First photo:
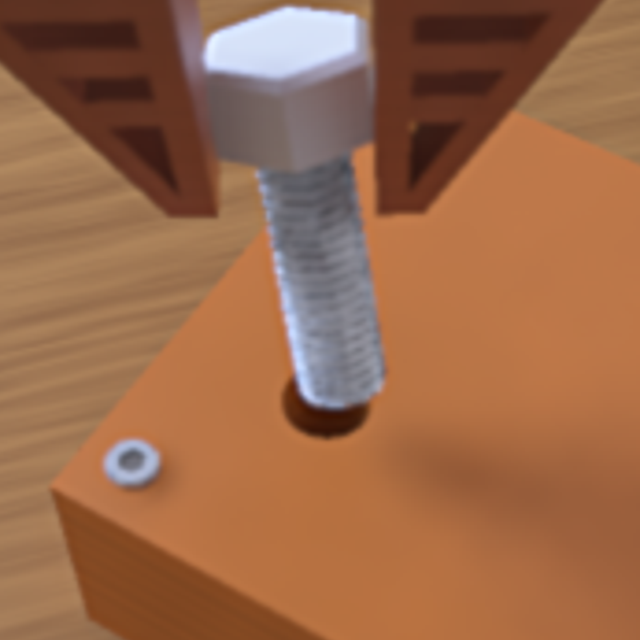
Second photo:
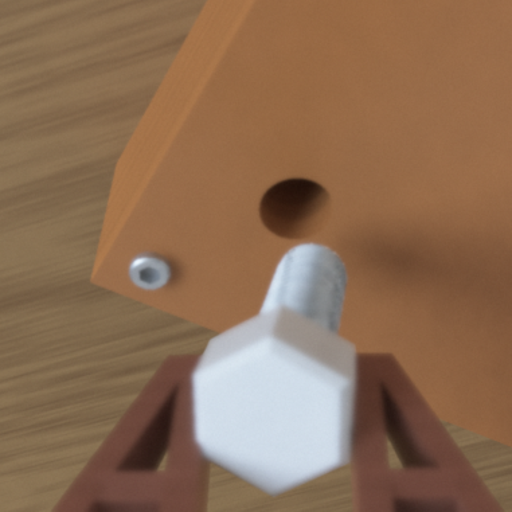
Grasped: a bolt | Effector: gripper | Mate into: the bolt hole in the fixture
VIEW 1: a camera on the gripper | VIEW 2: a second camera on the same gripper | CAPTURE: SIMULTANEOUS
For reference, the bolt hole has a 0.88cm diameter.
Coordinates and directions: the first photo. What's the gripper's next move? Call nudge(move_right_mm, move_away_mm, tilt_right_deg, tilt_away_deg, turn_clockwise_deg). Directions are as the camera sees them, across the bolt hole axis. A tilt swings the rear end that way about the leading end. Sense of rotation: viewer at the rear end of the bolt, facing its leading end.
nudge(-1.5, 3.5, 9, -17, 0)
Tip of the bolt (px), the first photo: (343, 382)
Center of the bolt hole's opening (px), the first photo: (326, 400)
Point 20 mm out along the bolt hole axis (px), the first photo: (329, 266)
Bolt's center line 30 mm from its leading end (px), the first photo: (289, 74)
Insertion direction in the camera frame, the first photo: [-0.03, 0.54, 0.84]
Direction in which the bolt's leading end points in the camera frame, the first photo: [0.13, 0.76, 0.63]
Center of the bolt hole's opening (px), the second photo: (296, 209)
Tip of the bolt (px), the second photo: (312, 275)
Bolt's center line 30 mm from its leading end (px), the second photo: (275, 406)
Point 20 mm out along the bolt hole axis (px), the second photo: (305, 322)
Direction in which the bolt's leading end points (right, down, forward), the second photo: [0.10, -0.27, 0.96]
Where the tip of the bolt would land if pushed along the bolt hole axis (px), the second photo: (308, 232)
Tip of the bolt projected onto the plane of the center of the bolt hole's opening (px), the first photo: (341, 431)
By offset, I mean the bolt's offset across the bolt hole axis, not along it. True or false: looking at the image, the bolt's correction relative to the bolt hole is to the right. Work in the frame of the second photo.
False
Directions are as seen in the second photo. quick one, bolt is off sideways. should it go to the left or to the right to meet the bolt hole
to the left
